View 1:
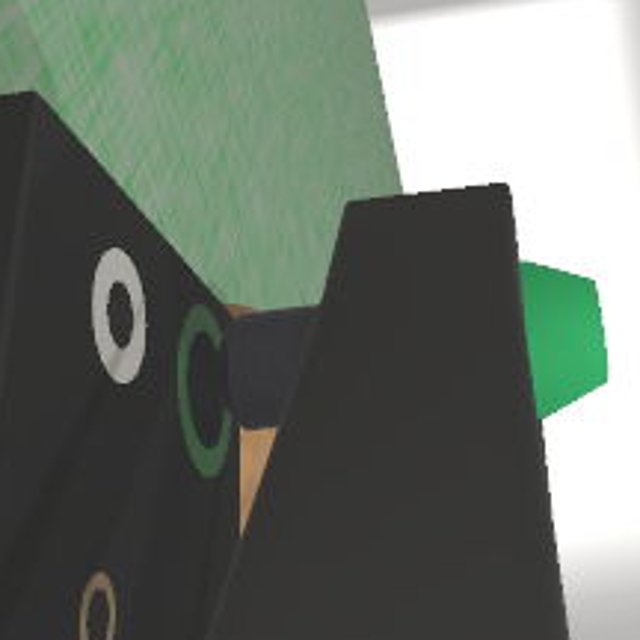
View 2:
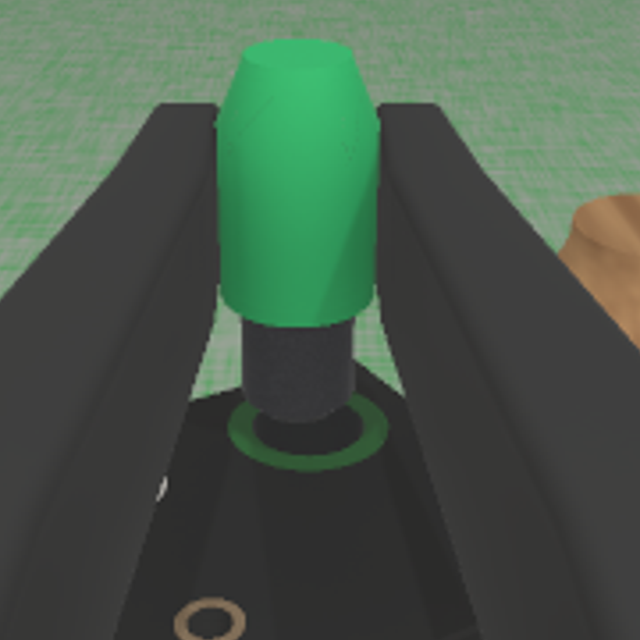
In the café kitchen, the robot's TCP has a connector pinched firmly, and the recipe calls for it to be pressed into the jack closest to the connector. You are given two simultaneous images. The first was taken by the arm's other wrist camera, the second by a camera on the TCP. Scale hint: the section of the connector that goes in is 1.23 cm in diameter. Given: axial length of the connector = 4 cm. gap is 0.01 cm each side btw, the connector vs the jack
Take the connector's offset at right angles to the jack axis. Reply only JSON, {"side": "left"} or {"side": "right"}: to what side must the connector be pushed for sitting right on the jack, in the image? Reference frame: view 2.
{"side": "right"}

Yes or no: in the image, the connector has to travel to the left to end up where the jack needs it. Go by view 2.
No

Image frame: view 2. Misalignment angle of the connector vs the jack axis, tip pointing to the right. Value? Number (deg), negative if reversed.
0

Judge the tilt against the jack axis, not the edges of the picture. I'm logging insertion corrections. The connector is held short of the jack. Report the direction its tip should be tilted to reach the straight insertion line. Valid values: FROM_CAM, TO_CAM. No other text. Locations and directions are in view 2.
TO_CAM
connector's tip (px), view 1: [229, 373]
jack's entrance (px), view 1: [206, 388]
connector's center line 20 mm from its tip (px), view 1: [414, 351]
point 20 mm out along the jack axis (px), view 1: [390, 361]
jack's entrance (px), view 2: [308, 425]
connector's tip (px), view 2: [297, 401]
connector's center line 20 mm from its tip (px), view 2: [297, 238]
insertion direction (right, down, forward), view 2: [0.00, 0.93, 0.37]
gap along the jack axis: 2.8 mm
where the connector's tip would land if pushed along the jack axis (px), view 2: [297, 422]
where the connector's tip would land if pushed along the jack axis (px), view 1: [204, 376]
